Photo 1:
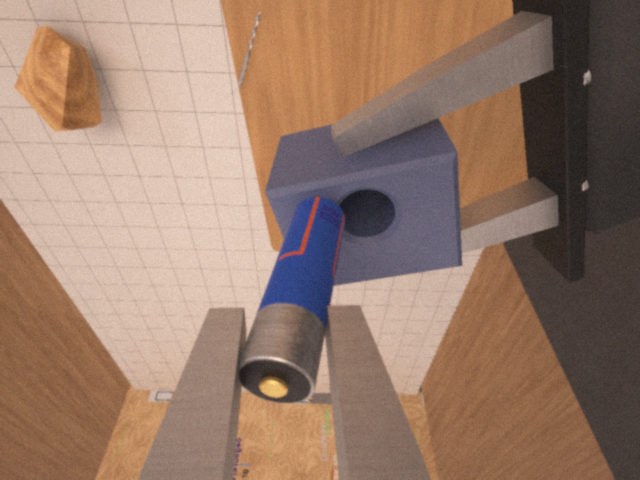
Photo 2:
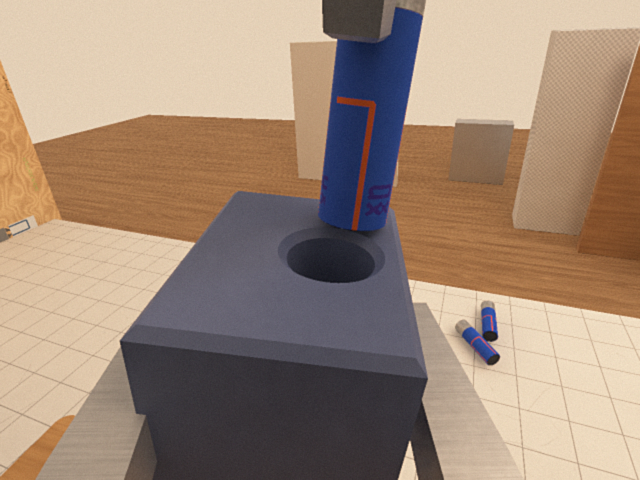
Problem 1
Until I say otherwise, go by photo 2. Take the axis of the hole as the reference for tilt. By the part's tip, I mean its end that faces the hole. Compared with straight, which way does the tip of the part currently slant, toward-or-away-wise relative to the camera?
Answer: Toward the camera
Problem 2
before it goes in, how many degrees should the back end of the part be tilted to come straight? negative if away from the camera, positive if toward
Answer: +7°
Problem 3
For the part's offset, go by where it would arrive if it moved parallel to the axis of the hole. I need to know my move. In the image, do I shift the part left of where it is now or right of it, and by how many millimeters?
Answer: Left of it, 3 mm
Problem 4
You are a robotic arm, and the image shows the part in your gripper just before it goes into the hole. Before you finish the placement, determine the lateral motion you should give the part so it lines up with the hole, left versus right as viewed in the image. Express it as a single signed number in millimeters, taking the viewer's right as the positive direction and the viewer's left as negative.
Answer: -3 mm
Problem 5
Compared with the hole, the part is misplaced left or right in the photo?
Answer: Right
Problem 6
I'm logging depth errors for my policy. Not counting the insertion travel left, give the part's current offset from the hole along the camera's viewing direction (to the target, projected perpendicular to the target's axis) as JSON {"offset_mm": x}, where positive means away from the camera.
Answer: {"offset_mm": 13}
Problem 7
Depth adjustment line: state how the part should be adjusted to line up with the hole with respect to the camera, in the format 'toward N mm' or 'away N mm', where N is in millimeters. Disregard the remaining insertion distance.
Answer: toward 13 mm
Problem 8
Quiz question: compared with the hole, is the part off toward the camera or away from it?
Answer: Away from it
